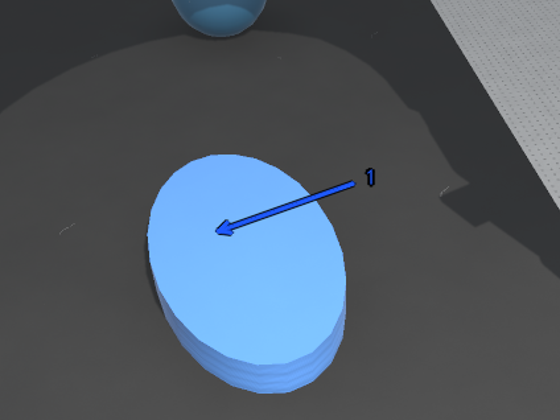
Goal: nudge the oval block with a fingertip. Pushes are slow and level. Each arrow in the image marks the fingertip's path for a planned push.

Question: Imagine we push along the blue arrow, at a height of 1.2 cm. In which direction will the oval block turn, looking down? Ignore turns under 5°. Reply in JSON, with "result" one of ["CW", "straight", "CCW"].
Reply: {"result": "CCW"}
